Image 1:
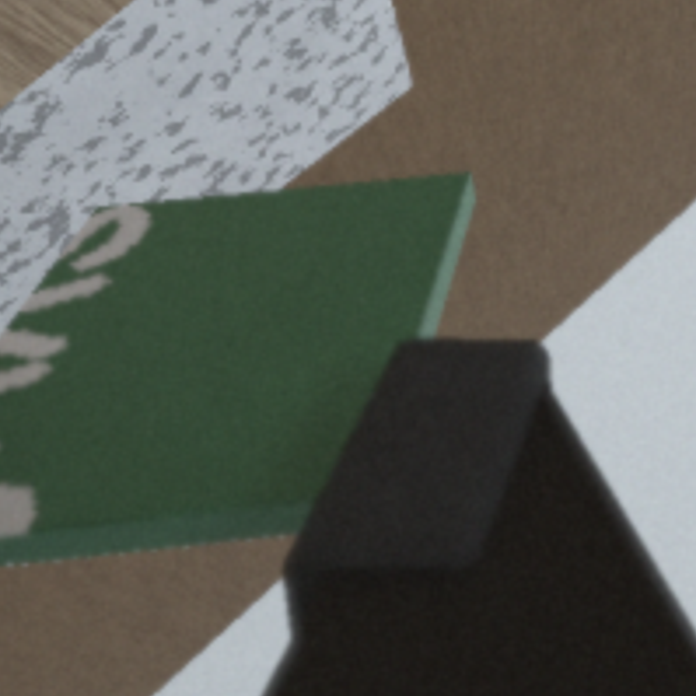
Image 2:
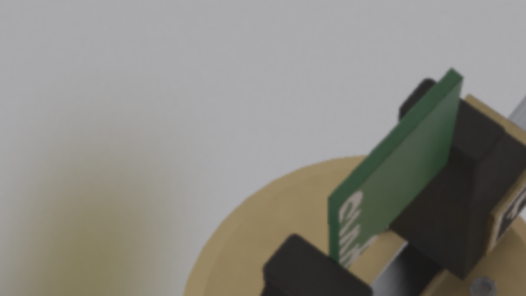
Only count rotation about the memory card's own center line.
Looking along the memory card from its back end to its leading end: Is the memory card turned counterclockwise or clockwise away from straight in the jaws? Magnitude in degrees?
counterclockwise, 4°

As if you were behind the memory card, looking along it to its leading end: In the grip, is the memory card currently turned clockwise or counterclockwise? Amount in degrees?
counterclockwise, 4°

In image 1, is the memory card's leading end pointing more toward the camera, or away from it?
away

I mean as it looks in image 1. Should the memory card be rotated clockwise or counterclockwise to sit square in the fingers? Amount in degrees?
clockwise, 4°

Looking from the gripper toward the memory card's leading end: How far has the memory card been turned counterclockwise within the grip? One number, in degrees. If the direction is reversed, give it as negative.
4
